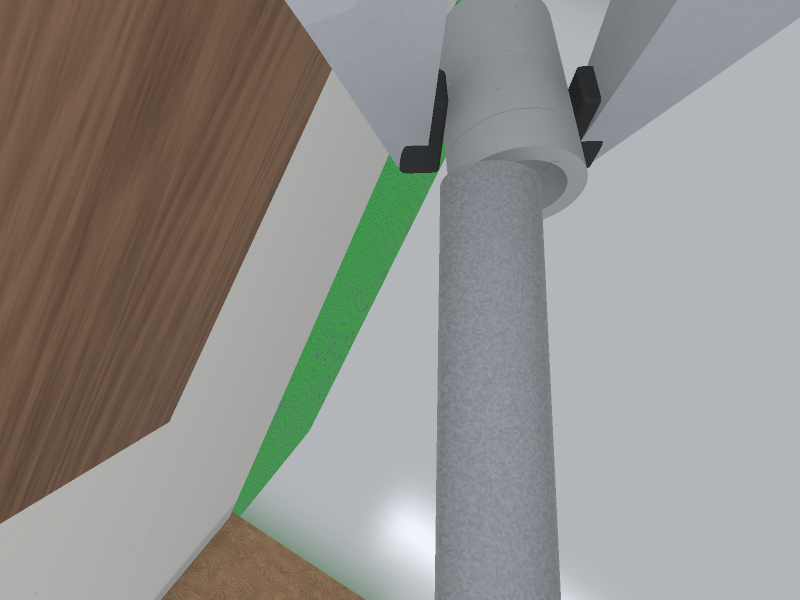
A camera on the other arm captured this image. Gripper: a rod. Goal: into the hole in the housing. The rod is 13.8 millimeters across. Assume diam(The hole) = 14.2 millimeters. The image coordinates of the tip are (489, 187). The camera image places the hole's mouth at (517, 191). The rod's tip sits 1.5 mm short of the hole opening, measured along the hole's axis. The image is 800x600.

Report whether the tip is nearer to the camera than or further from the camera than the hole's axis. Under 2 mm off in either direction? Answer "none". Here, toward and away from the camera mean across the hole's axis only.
Nearer
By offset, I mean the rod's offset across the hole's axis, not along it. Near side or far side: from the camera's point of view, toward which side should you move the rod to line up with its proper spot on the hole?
Far side
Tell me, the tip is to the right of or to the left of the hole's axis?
Left
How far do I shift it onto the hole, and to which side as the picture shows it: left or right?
3.7 mm to the right
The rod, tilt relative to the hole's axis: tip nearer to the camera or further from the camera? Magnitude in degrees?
6° nearer
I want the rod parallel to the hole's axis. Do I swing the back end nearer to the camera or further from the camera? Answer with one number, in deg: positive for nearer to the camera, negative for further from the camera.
6
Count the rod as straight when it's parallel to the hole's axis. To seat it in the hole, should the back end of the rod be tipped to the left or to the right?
right
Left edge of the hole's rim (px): (469, 201)
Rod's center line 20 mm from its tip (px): (491, 327)
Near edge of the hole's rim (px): (514, 161)
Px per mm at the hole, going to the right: 7.0
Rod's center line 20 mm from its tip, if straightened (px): (508, 321)
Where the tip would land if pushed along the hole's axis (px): (488, 178)
